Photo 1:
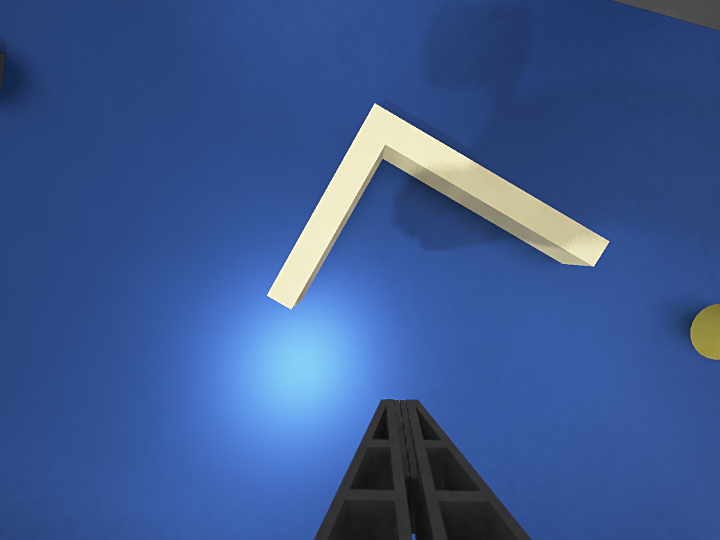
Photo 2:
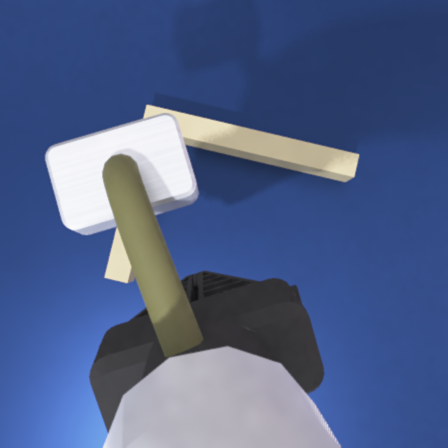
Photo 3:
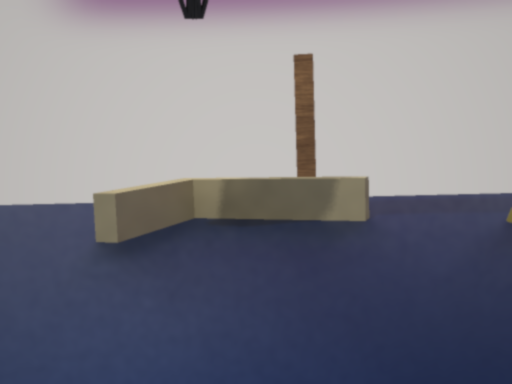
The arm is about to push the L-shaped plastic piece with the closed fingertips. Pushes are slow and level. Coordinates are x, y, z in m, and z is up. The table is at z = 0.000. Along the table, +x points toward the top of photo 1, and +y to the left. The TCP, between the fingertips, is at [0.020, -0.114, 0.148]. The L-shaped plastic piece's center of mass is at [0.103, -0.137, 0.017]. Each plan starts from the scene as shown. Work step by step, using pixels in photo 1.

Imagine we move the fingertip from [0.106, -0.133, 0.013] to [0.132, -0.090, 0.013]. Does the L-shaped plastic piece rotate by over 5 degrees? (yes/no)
Center of mass: [414, 204]
Path: [408, 200] to [345, 163]
Looking along the push, its line passes 0.001 m right of the center of mass.
That leaves almost no lever to turn it.
Answer: no

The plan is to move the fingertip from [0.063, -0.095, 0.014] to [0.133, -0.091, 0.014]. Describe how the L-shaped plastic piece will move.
Center of mass: [414, 204]
Path: [352, 264] to [346, 160]
Looking along the push, its line passes 0.044 m left of the center of mass.
Pushing on the left turns it clockwise.
Answer: It slides, and turns clockwise by about 25° (seen from above).

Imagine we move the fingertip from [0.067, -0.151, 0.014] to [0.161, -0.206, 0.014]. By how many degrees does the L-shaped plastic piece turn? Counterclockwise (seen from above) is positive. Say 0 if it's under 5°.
Center of mass: [414, 204]
Path: [435, 258] to [519, 116]
Looking along the push, its line passes 0.031 m right of the center of mass.
Pushing on the right turns it counterclockwise.
Answer: 30
